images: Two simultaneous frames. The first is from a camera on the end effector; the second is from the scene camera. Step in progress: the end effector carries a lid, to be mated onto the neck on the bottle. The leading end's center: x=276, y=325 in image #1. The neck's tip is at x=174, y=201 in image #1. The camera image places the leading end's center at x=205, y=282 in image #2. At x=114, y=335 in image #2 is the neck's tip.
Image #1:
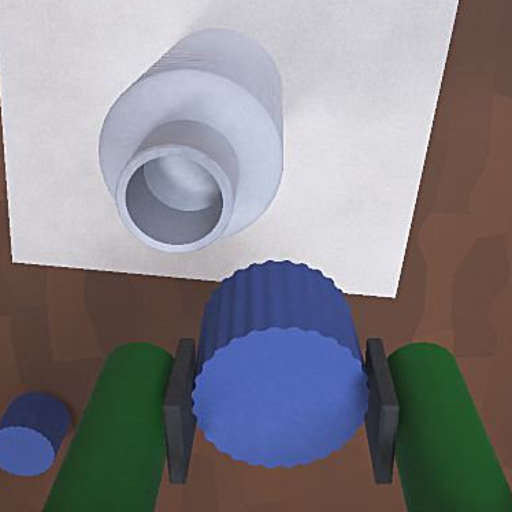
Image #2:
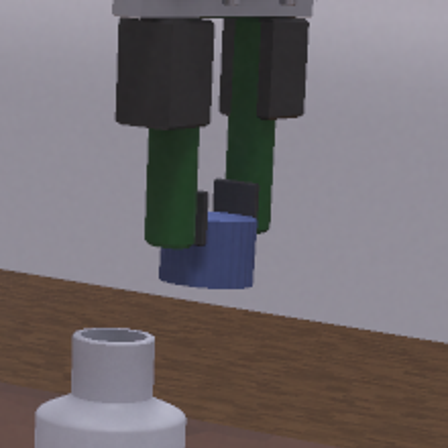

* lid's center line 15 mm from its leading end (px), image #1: x=280, y=380
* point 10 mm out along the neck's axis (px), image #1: x=165, y=223
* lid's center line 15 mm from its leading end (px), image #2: x=209, y=232
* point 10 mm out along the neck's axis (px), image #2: x=115, y=302
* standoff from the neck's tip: 16 mm
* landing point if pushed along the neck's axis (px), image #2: x=203, y=334
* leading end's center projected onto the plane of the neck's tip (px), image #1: x=277, y=280
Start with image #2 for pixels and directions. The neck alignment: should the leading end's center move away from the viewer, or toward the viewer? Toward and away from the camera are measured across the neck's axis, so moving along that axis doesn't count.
toward
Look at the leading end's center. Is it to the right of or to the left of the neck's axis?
right
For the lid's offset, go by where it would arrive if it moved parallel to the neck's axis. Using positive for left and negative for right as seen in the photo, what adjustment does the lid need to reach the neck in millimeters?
+26 mm
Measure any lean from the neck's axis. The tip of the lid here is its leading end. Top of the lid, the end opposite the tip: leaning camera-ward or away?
Away
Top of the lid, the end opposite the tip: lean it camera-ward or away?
Camera-ward
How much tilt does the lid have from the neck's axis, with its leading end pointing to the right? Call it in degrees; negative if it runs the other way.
-1
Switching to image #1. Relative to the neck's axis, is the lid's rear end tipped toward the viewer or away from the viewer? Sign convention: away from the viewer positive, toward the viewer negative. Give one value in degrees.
-1
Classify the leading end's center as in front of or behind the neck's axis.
behind
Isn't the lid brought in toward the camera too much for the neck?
No
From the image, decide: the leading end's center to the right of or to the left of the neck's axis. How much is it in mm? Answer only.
right, 24 mm
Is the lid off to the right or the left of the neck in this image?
The right
